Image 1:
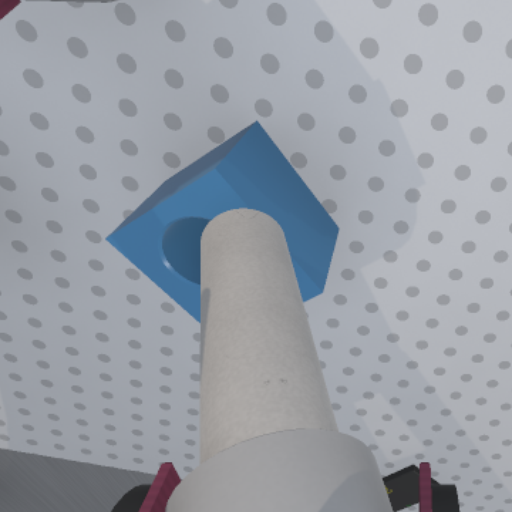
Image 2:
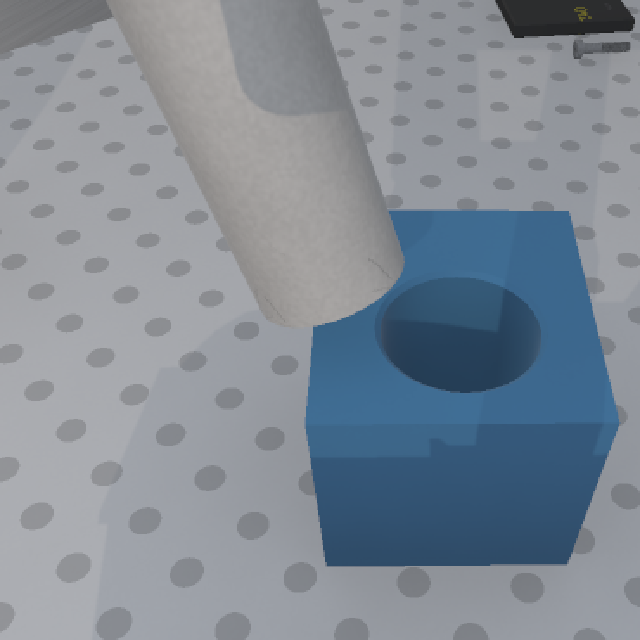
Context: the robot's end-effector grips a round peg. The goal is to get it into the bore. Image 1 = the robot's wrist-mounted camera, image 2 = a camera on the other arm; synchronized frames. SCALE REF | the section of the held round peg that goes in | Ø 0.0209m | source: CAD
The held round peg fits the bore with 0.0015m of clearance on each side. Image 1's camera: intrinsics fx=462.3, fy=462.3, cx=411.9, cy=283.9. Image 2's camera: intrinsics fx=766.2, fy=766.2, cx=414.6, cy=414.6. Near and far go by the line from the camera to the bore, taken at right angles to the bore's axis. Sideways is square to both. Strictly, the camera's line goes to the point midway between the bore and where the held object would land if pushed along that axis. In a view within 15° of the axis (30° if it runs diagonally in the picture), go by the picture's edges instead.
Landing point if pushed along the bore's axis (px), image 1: [253, 228]
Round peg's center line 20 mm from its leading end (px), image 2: [273, 142]

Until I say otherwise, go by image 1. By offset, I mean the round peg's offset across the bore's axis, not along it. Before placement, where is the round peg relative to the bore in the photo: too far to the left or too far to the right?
It's too far to the right.
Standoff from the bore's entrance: 8.7 mm
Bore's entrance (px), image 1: [204, 255]
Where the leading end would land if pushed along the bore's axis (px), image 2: [335, 326]
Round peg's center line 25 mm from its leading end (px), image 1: [252, 301]

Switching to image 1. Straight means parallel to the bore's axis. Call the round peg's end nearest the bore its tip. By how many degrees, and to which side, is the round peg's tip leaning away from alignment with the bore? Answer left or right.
16 degrees, left

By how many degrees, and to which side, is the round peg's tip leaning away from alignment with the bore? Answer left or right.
16 degrees, left
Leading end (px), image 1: [244, 244]
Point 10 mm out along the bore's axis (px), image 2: [466, 274]
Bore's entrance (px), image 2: [461, 327]

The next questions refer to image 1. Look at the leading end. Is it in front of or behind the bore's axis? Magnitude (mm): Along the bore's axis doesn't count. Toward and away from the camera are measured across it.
In front, 16.9 mm

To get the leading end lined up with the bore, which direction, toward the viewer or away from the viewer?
Away
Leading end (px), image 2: [331, 280]
